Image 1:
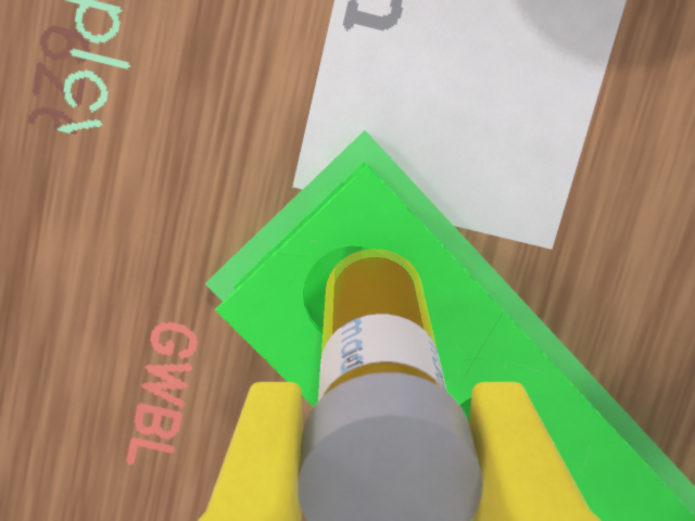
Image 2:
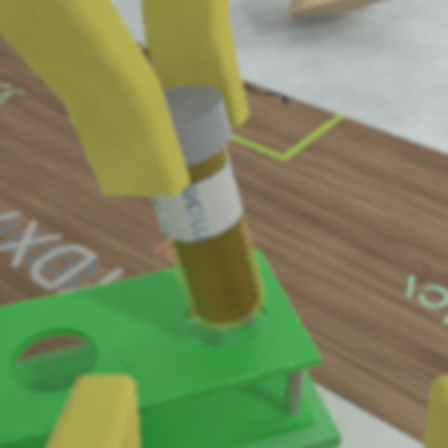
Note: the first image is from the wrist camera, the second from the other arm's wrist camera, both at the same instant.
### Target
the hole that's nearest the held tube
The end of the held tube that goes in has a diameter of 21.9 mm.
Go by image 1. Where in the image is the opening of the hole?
x=353, y=295
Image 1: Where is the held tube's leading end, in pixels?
x=373, y=291
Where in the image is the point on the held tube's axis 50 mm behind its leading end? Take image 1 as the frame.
x=385, y=433
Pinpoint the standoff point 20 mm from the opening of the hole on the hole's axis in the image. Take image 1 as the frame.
x=354, y=316
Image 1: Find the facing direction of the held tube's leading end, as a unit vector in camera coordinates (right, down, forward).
[0.00, -0.41, 0.91]
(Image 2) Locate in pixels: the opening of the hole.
x=225, y=317
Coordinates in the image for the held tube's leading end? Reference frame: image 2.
x=228, y=306
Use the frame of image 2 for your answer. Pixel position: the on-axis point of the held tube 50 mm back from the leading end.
x=182, y=153
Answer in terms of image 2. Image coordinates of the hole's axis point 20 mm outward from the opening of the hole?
x=224, y=266
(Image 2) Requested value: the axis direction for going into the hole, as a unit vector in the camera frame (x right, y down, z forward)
[0.00, 0.78, 0.63]
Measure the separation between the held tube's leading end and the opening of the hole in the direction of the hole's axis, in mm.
10 mm
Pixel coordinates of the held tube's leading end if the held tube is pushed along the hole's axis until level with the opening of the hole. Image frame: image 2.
x=229, y=330
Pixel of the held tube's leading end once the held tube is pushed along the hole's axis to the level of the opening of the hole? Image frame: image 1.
x=372, y=282
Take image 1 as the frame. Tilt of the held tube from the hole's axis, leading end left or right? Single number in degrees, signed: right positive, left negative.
0.2
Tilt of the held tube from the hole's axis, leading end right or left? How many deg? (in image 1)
right, 0.2 degrees
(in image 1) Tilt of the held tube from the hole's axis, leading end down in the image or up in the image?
up
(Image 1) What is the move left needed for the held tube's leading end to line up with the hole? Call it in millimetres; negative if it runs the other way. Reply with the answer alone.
4
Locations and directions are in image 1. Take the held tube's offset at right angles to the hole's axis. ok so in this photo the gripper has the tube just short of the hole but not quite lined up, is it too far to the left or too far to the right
too far to the right
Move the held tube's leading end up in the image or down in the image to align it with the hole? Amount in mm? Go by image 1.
down, 3 mm
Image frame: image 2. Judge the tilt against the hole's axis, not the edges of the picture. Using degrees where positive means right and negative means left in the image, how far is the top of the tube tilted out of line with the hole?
-12.9°
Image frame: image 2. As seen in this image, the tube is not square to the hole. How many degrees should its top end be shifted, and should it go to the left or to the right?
12.9 degrees, to the right
